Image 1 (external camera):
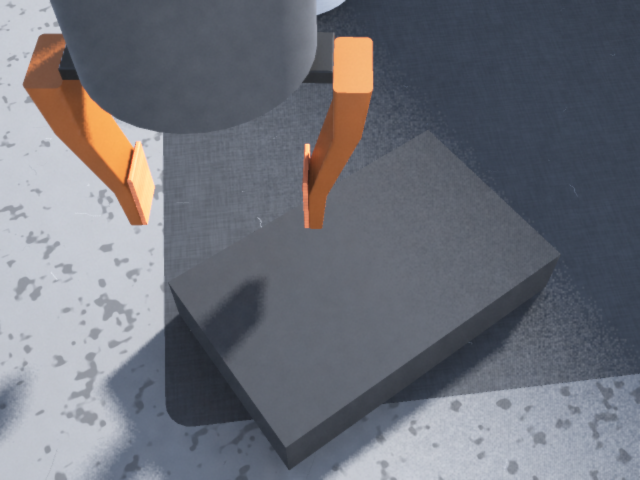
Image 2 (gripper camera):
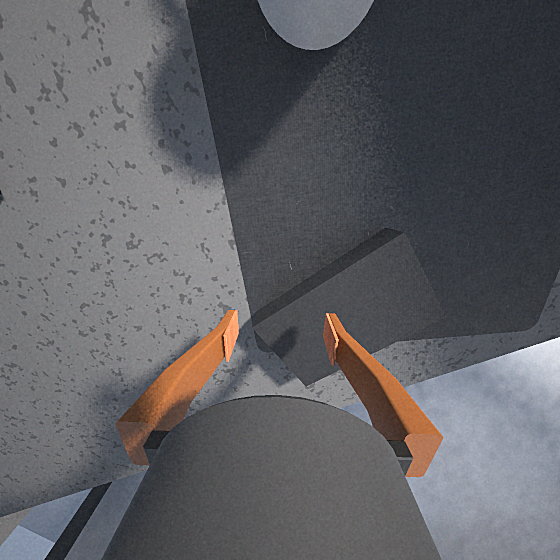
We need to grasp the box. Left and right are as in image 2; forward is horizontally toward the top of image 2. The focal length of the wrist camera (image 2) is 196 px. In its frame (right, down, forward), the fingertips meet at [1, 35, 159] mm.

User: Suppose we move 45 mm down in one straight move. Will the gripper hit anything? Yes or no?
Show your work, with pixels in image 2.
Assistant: Path of the gripper's tip: [281, 323] to [281, 298]
Height above the table: 58 mm to 13 mm
After 28 mm, a finger hits the box at [321, 298].
Answer: Yes

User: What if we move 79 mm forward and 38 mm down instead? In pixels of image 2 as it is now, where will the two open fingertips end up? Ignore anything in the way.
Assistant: [241, 217] and [323, 219]

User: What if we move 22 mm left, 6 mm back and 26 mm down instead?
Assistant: [222, 311] and [295, 314]
